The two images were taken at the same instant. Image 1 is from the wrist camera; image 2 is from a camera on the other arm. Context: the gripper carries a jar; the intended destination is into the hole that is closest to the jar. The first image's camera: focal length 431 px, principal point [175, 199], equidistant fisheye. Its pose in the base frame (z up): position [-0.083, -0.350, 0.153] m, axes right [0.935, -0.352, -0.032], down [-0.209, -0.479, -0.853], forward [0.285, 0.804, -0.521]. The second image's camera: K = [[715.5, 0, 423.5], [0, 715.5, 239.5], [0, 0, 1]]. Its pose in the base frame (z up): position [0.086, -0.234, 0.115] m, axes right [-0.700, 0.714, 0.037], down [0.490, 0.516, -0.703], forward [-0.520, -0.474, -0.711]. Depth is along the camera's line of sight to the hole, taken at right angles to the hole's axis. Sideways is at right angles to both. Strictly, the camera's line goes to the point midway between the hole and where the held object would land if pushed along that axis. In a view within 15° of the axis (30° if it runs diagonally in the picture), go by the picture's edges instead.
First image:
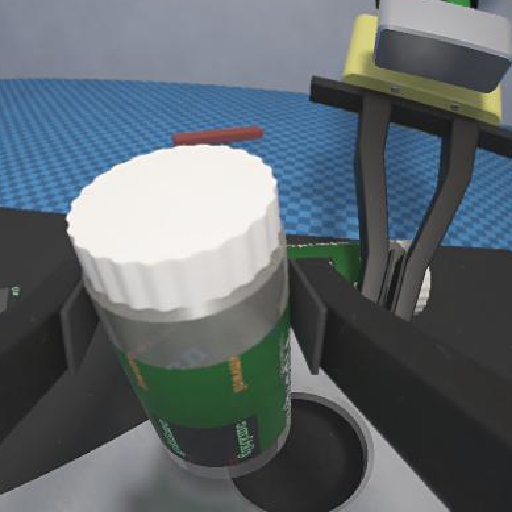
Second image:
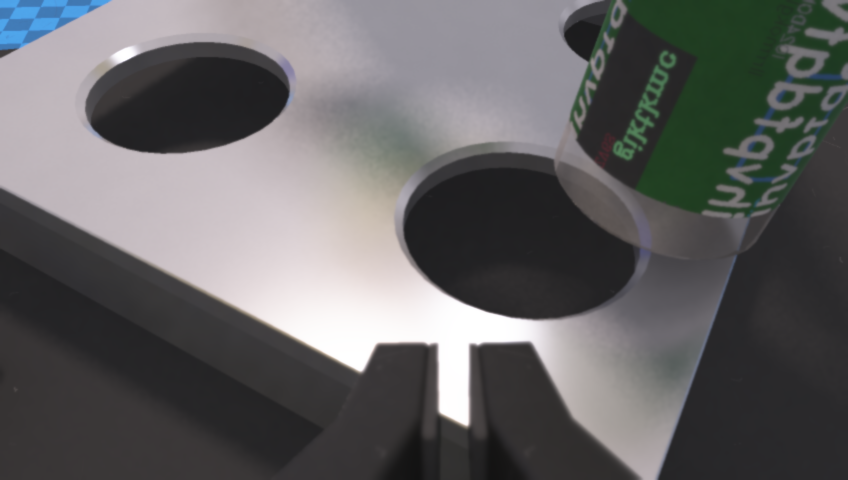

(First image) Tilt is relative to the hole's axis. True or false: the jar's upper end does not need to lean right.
false
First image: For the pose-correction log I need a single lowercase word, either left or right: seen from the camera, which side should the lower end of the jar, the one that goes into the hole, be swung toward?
left
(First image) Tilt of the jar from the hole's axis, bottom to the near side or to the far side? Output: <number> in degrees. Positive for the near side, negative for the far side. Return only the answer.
-3.6
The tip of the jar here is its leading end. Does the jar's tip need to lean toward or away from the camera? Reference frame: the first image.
It needs to lean toward the camera.
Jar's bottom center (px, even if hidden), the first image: [225, 421]
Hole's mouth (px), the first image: [299, 448]
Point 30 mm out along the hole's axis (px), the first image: [316, 409]
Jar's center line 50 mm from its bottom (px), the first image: [205, 340]
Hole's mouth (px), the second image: [521, 219]
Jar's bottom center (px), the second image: [653, 193]
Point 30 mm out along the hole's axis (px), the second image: [541, 114]
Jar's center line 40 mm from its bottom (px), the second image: [733, 32]
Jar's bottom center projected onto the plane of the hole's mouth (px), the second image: [644, 217]
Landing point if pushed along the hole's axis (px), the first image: [224, 430]
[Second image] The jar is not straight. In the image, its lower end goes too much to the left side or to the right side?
left
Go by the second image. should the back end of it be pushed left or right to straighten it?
left
